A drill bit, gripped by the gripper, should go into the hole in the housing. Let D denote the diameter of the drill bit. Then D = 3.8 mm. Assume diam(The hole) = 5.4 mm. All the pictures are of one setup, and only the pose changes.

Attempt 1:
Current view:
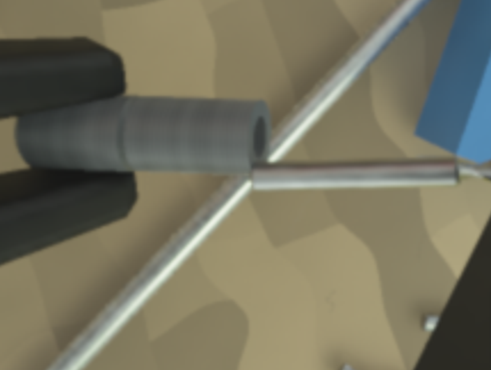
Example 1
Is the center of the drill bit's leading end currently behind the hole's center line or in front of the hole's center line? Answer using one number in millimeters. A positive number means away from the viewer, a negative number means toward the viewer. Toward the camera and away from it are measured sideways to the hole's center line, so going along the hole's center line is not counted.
-2
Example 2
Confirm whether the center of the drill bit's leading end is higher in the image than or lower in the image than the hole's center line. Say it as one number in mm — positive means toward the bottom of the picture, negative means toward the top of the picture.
5
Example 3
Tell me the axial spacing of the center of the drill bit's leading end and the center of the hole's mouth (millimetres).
0 mm

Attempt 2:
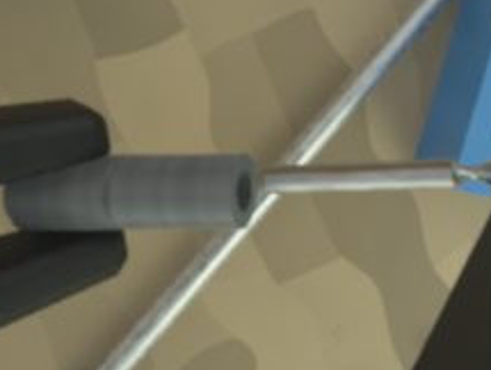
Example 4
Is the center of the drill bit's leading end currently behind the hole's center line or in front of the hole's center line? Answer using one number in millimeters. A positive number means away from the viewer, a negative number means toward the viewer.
2
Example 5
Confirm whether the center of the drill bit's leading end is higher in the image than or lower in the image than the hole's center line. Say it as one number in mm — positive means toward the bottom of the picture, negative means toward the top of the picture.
-1
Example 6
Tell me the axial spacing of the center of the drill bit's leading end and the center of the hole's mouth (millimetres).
2 mm

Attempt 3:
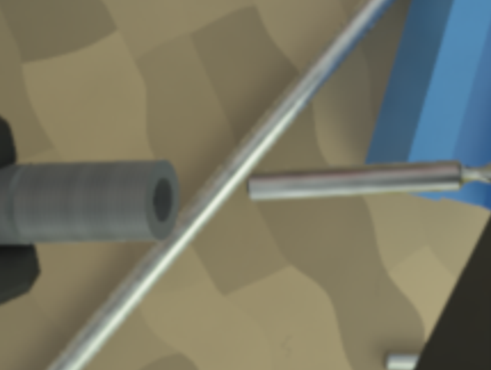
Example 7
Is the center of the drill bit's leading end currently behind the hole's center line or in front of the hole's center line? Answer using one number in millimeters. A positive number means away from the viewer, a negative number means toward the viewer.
0
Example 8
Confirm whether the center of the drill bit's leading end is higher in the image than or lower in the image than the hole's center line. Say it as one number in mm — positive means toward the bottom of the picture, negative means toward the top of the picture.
-1
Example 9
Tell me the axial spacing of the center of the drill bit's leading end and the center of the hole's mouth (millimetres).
10 mm
